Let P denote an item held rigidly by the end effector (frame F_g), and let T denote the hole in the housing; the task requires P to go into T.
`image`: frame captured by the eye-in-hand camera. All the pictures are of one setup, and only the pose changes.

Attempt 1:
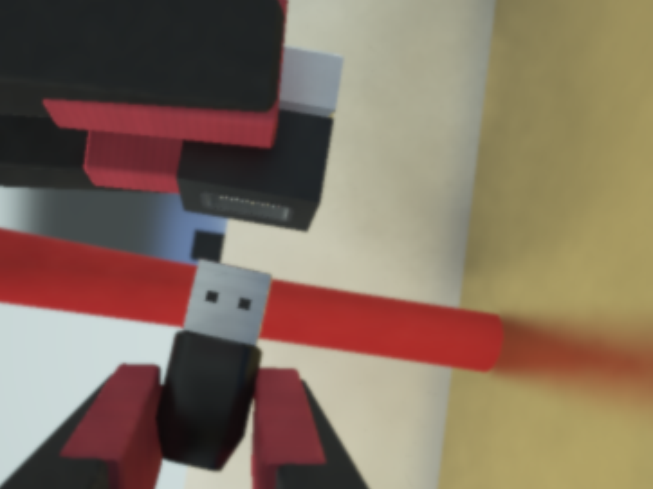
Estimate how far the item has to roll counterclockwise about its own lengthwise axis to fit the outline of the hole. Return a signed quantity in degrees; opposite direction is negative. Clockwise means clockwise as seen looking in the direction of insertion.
0

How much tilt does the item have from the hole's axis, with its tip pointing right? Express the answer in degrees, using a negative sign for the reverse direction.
3

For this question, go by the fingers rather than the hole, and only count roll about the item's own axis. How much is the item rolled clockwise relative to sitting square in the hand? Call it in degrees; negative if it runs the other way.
0

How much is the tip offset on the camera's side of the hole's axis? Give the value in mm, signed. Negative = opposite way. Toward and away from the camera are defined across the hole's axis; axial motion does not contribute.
-5.5
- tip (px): (236, 269)
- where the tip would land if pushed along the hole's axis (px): (244, 219)
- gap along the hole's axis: 8.6 mm

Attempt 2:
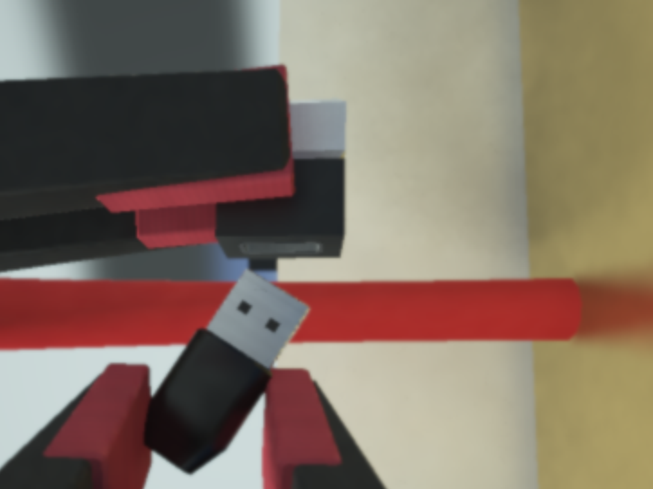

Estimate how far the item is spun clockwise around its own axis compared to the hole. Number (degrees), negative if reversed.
3

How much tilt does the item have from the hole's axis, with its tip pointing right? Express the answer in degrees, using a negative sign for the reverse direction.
32

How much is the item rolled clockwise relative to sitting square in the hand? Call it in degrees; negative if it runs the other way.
-5

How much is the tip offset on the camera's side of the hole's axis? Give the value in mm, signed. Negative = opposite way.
5.2
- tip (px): (277, 290)
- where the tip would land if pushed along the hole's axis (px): (279, 239)
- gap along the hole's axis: 8.6 mm
